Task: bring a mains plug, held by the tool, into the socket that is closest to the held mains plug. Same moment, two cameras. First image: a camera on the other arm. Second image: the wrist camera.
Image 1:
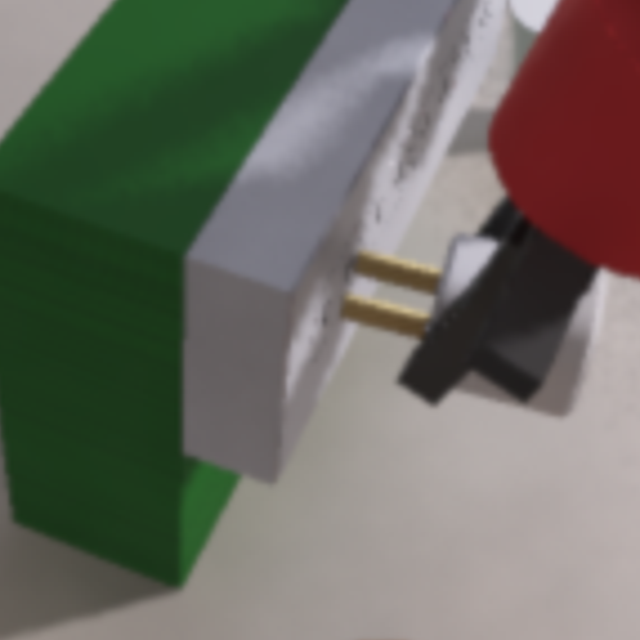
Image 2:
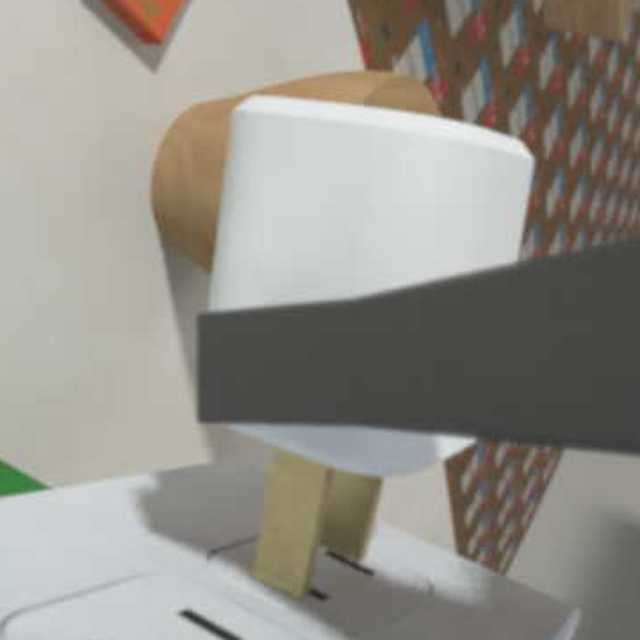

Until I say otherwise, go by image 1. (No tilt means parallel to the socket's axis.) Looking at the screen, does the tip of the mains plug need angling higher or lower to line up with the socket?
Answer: Higher
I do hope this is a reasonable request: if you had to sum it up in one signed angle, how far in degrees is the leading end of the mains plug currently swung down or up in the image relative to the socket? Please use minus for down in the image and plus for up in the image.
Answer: -4°
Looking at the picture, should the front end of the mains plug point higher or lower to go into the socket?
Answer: higher
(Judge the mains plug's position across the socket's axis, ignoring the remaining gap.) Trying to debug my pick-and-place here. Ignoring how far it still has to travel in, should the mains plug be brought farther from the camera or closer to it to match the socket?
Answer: Closer
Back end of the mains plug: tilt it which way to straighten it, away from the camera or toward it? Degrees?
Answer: Toward the camera, 7°
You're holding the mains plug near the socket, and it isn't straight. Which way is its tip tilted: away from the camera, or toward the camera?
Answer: toward
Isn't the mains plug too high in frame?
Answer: Yes
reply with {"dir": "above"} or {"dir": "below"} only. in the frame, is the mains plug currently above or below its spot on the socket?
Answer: {"dir": "above"}
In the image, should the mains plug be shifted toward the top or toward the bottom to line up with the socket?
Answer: Toward the bottom
